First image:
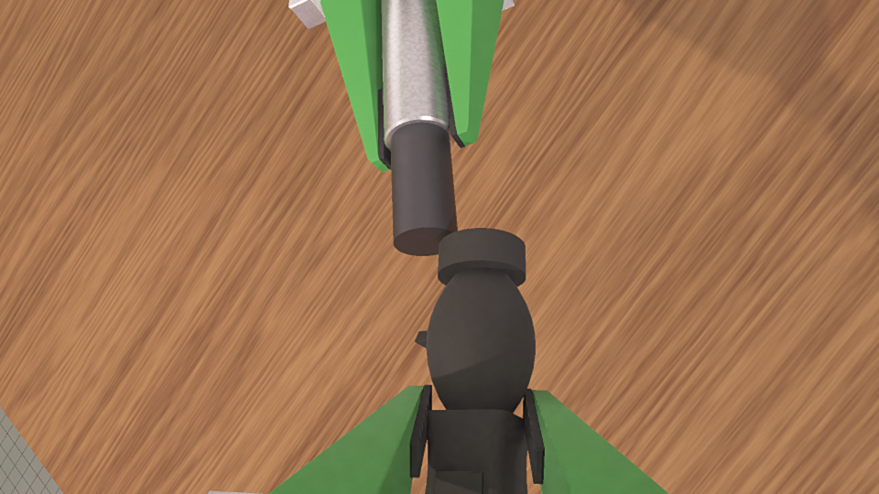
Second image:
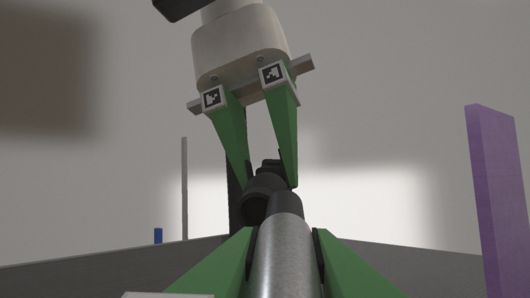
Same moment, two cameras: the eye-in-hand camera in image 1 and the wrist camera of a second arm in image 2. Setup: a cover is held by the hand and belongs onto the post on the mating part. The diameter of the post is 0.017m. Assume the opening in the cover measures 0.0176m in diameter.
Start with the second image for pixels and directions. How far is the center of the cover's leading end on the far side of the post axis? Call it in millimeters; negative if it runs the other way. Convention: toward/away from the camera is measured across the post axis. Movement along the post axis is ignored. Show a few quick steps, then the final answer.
The second image: leading end at [257, 213], post at [284, 206]
The first image: leading end at [481, 246], post at [426, 242]
Let g be the gap along the axis, d the offset away from the second image's camera, and s the offset to the right in the second image
s ≈ -12.8 mm
In the second image it looks -3.5 mm out along the axis: 0.36 g - 0.93 d - 0.11 s = -3.5
In the first image it looks 1.9 mm out along the axis: 0.9 g + 0.38 d + 0.23 s = 1.9
Solving: g = 2.7 mm, d = 6.3 mm
Final answer: +6.3
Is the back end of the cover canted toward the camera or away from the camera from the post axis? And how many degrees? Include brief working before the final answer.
Leading end at [257, 213]
50 mm back along its center line: [272, 181]
If it were straight, that would be at [264, 184]
The difference has a component of 3.3 px toward the camera
At about 1.49 px/mm, that's 3.3 / 1.49 = 2.2 mm
Its back end leans asin(2.2 / 50) = 3° that way, so its leading end points away from the camera
Final answer: Toward, 3 degrees
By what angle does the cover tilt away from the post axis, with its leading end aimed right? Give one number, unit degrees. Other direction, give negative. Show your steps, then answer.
Leading end at [257, 213]
50 mm back along its center line: [272, 181]
If it were straight, that would be at [264, 184]
The difference has a component of 7.8 px right
At about 1.55 px/mm, that's 7.8 / 1.55 = 5.0 mm
Its back end leans asin(5.0 / 50) = 6° that way, so its leading end points left
Final answer: -6
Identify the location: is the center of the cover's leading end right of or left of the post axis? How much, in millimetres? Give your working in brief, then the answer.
Leading end at [257, 213], post at [284, 206]
Gap along the axis ≈ 2.7 mm
Pushed straight on, it lands at [256, 215]
Its miss has a component of 26.7 px left
Scale that way ≈ 2.09 px/mm
Offset = 26.7 / 2.09 = 12.8 mm
Final answer: Left, 12.8 mm
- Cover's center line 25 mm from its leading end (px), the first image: [480, 342]
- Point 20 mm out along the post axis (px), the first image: [430, 316]
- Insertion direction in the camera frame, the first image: [-0.06, -0.90, 0.43]
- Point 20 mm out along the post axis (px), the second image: [285, 193]
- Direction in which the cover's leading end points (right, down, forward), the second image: [-0.17, 0.21, -0.96]
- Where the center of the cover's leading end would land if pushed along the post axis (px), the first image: [480, 237]
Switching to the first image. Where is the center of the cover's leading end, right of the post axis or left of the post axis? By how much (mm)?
Right, 14.3 mm
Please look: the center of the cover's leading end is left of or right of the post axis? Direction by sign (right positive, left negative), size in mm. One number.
+14.3
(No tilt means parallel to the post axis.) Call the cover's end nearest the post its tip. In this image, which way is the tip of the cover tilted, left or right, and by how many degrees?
Right, 6 degrees
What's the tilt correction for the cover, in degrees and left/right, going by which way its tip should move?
6° left
